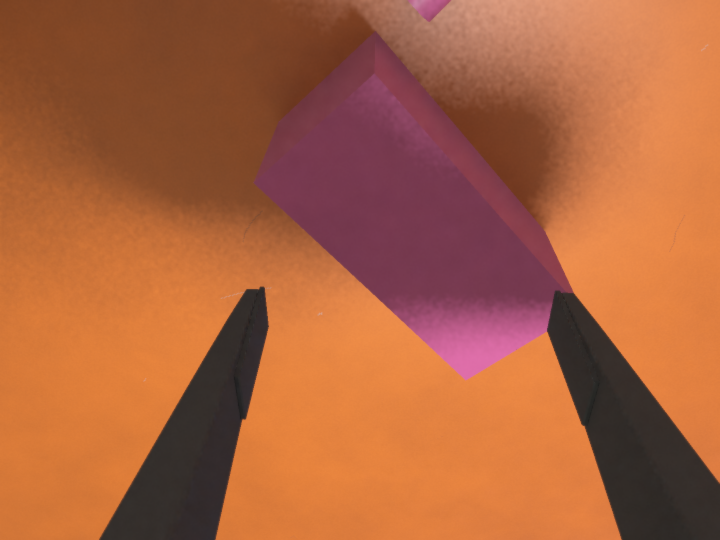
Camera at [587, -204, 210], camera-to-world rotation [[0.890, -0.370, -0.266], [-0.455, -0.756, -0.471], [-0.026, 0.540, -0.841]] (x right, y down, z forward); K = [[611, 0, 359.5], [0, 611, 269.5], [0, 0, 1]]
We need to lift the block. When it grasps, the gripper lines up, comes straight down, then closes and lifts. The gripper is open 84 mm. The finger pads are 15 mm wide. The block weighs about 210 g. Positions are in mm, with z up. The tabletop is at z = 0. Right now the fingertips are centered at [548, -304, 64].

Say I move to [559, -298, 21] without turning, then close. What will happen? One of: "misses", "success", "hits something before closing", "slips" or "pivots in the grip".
success

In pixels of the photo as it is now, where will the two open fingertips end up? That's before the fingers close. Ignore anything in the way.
[305, 208] and [548, 211]

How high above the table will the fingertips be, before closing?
21 mm

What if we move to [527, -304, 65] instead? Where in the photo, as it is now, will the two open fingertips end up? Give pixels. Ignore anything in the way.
[210, 332] and [486, 336]

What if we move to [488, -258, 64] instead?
[7, 263] and [297, 266]

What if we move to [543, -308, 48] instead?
[267, 291] and [528, 294]
